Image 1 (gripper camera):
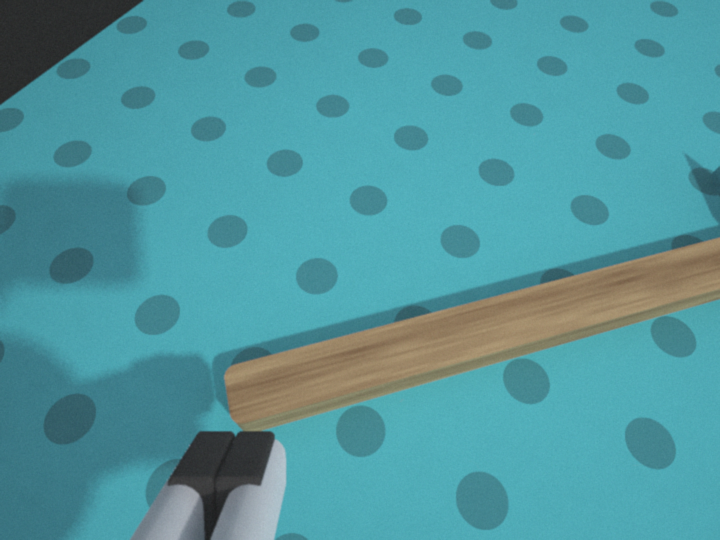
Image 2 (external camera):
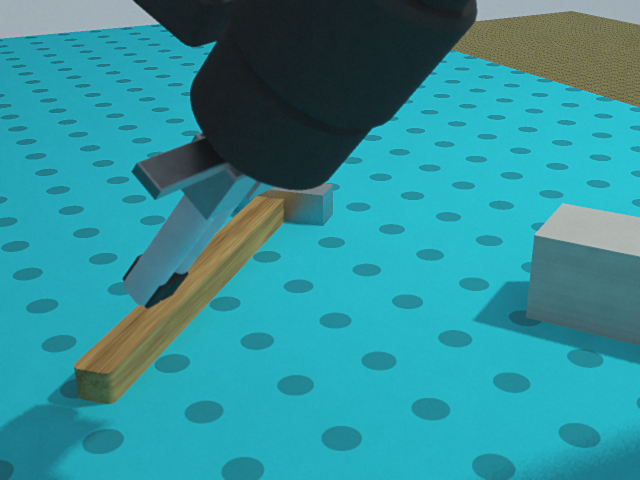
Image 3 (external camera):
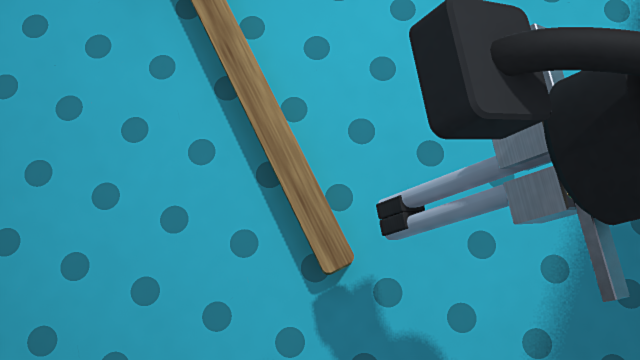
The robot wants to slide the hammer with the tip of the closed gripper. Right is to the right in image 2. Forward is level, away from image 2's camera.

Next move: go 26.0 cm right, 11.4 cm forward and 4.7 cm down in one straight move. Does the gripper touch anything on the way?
Yes.
